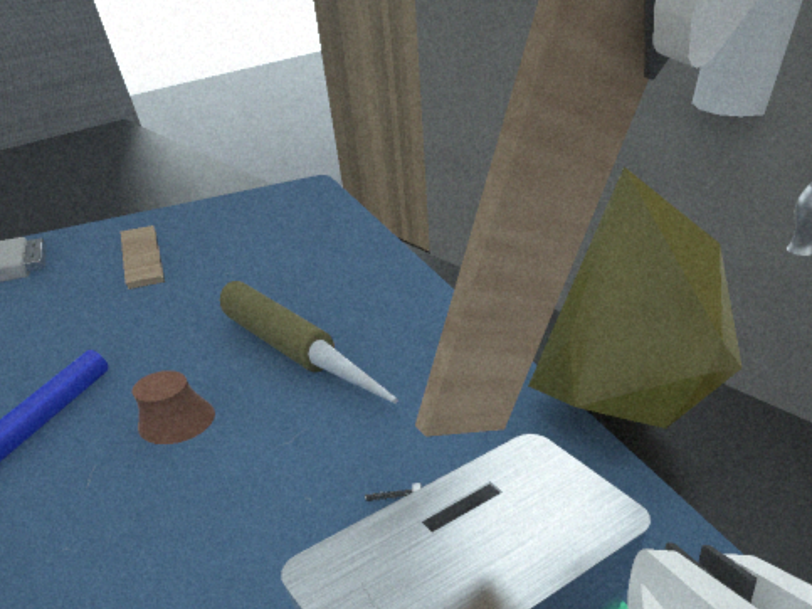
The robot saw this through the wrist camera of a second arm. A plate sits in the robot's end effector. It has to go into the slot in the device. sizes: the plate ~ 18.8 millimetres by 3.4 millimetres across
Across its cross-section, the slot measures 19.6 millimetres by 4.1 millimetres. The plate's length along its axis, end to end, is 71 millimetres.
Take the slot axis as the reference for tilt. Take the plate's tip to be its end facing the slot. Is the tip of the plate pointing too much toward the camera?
Yes

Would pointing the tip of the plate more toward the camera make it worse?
Yes

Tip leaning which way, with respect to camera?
Toward the camera.

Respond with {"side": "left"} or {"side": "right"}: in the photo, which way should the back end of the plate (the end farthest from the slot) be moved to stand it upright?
{"side": "left"}

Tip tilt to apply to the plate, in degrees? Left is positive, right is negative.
-20°

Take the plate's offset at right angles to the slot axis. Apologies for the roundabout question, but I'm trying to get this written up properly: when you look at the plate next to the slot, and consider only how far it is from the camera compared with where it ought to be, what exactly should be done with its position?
Move it farther from the camera

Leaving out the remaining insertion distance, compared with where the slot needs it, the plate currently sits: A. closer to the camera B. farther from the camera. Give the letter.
A
